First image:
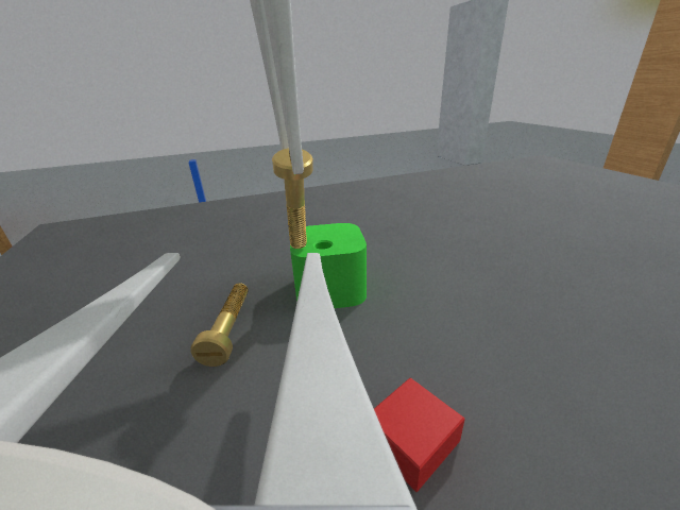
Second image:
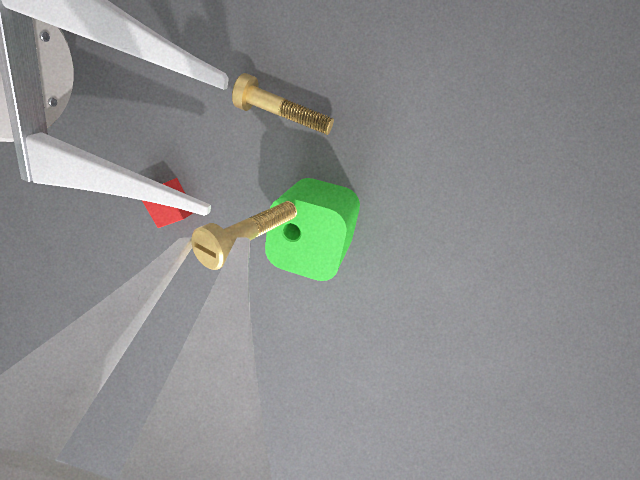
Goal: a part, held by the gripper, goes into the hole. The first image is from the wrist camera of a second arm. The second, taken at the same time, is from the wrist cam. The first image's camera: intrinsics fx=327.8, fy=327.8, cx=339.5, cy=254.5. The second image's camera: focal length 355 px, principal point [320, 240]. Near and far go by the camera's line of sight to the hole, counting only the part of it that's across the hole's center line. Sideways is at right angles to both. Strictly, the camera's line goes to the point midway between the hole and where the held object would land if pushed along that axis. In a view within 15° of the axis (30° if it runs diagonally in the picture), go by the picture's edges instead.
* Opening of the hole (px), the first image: [323, 244]
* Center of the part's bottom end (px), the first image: [298, 243]
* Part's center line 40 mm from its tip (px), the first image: [294, 186]
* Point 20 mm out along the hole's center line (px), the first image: [320, 213]
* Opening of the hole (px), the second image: [291, 232]
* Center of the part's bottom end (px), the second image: [289, 209]
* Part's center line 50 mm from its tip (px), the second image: [216, 244]
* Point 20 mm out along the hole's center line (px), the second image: [277, 248]
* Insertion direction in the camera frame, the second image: [0.28, -0.43, 0.86]
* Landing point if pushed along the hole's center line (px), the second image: [292, 207]
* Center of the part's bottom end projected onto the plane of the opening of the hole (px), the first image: [298, 248]
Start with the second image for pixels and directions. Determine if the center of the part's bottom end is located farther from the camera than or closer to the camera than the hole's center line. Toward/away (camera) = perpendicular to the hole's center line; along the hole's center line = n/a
Closer
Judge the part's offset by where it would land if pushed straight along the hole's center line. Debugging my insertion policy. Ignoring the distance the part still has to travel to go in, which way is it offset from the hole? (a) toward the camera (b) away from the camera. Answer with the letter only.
a
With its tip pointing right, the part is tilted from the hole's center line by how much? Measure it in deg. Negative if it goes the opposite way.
+14
